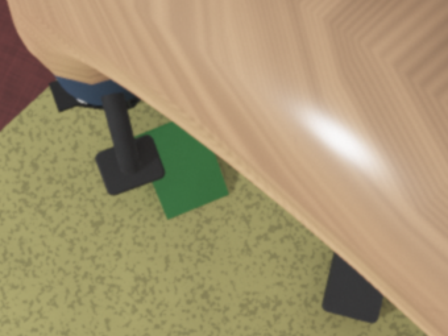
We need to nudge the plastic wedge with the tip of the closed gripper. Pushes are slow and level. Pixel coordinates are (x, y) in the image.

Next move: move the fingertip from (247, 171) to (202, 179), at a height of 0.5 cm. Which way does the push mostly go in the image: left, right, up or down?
left

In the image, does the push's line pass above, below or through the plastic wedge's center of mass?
Below it

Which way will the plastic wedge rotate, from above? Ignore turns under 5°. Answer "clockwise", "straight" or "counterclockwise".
clockwise
